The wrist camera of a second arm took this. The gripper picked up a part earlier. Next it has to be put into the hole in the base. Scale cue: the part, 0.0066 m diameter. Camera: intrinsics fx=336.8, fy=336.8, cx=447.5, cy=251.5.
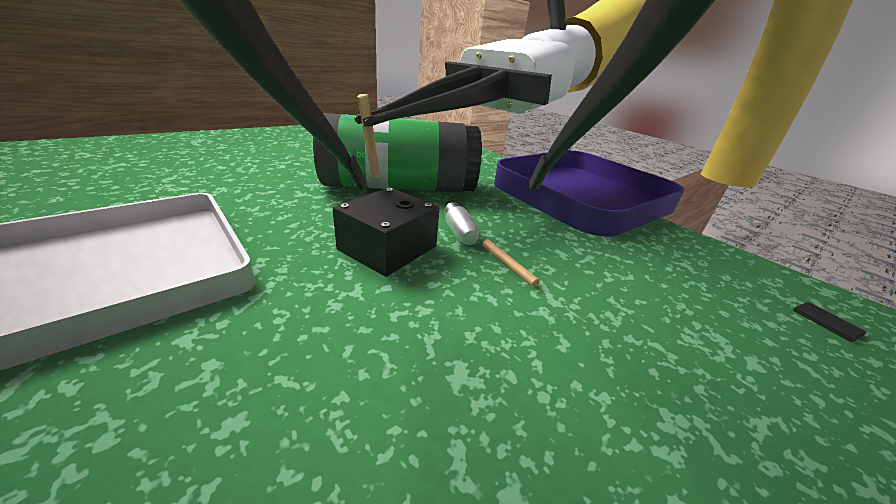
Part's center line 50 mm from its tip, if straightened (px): (374, 100)
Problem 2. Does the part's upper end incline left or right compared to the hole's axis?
Left
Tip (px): (375, 176)
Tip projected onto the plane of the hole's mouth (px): (376, 187)
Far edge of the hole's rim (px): (404, 200)
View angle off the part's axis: 65°
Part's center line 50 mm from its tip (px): (363, 101)
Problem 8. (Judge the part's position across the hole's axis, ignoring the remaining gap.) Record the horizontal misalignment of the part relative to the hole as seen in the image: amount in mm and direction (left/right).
19.4 mm left
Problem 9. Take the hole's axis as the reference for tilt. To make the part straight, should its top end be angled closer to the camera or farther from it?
It should be angled farther from the camera.
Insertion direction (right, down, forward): [-0.09, 0.84, 0.53]
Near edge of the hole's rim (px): (404, 205)
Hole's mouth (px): (404, 202)
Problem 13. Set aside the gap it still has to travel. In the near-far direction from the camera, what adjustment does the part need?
Move it nearer the camera.
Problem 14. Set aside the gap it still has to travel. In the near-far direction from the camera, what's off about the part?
It's too far from the camera.
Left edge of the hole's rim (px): (399, 202)
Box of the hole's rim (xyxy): [399, 200, 409, 205]
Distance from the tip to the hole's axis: 32.8 mm
